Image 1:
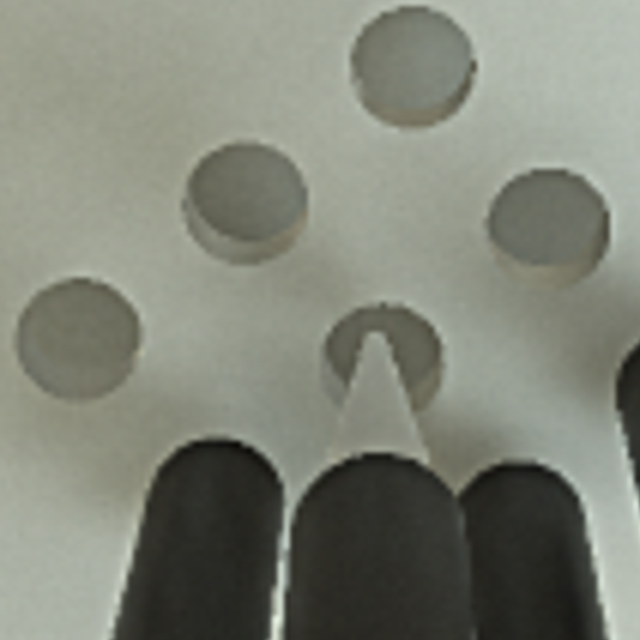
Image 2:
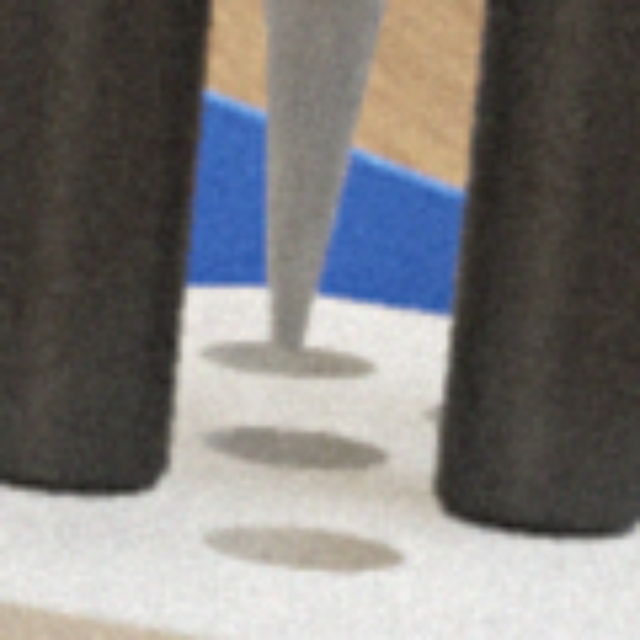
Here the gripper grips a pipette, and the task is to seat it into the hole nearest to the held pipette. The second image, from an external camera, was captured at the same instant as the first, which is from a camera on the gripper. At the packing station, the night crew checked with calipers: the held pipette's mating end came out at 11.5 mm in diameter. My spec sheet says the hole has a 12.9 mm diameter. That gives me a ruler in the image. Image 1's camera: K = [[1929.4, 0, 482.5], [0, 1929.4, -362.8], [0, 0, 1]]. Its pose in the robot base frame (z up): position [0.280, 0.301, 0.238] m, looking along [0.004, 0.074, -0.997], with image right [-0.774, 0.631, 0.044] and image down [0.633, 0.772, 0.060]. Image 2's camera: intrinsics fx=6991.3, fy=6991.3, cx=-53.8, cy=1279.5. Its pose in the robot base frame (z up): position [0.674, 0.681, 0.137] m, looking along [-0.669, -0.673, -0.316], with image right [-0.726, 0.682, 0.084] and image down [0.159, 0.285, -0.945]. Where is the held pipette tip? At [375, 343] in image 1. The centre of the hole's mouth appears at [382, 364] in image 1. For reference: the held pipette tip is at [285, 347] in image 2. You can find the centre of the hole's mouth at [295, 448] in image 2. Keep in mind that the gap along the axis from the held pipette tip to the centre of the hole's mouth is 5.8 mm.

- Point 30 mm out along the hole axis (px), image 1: [380, 514]
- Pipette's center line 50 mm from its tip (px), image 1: [378, 623]
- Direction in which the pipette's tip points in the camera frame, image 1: [-0.06, -0.05, 1.00]
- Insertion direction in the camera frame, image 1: [-0.04, -0.06, 1.00]
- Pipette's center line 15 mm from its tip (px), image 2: [311, 124]
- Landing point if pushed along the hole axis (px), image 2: [277, 432]
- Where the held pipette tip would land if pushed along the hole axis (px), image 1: [376, 319]
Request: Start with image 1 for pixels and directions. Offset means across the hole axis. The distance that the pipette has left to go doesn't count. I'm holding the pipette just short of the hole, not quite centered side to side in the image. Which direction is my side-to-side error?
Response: Leftward.
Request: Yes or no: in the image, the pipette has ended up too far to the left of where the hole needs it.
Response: Yes
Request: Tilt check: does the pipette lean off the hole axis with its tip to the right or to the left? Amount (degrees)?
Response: Left, 0.9°
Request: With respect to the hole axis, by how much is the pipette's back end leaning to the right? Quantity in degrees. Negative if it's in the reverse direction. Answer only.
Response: +0.9
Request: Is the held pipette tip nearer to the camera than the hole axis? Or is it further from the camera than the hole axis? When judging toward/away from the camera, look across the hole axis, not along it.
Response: Nearer
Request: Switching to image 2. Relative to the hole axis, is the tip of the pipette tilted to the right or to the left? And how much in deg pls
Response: Left, 0.8°
